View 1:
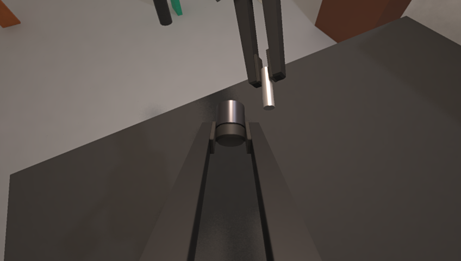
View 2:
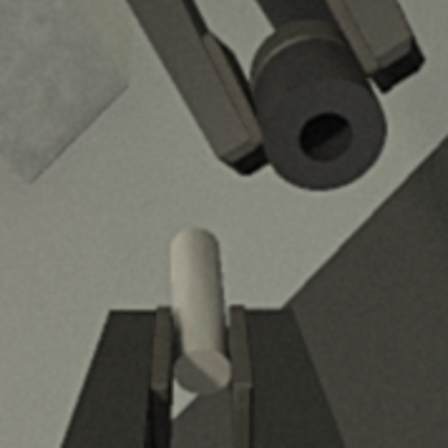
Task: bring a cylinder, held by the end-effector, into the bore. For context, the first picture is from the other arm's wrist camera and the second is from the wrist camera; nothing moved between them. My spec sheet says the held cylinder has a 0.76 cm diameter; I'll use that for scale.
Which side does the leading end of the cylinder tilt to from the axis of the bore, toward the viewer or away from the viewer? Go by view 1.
away

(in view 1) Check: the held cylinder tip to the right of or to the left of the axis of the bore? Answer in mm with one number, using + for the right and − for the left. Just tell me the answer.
+25.5

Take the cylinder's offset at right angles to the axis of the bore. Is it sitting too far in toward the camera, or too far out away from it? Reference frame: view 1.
Too far out away from it
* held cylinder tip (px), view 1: [269, 107]
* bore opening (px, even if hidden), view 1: [230, 108]
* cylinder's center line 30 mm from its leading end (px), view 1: [265, 71]
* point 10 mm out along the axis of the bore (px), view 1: [230, 95]
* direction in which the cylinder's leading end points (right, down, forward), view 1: [0.01, 0.92, -0.38]
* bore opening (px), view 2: [325, 137]
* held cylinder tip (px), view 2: [195, 248]
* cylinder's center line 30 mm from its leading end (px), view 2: [202, 367]
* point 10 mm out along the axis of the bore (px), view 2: [336, 170]
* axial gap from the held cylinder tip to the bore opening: 2.3 mm
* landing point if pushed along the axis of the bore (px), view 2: [194, 240]
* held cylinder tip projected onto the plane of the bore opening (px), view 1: [269, 110]
